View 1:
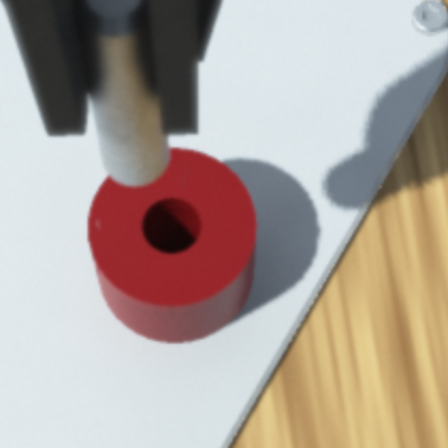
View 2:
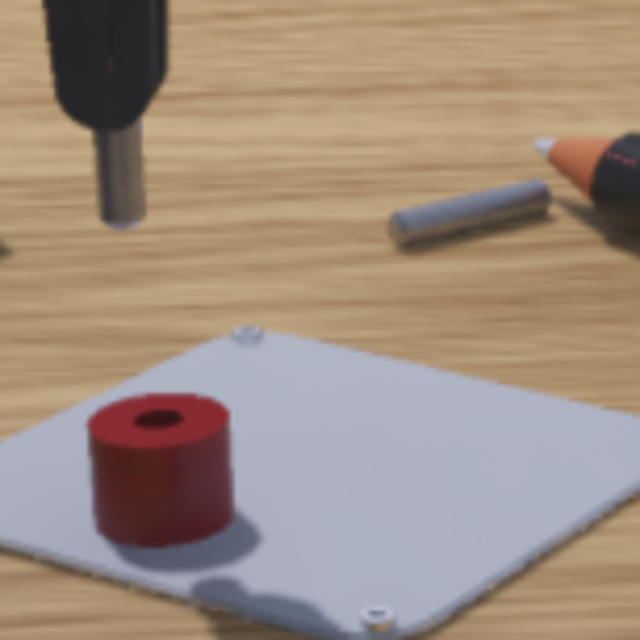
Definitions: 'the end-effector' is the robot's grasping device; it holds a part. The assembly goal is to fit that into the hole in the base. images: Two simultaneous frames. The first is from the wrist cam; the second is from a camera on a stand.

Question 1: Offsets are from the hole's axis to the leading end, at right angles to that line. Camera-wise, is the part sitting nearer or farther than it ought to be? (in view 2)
farther
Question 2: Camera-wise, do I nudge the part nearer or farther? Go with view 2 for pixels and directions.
nearer
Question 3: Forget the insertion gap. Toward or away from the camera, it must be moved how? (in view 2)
Toward the camera
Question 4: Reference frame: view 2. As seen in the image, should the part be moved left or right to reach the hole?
Right
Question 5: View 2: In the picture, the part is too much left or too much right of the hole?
Too much left
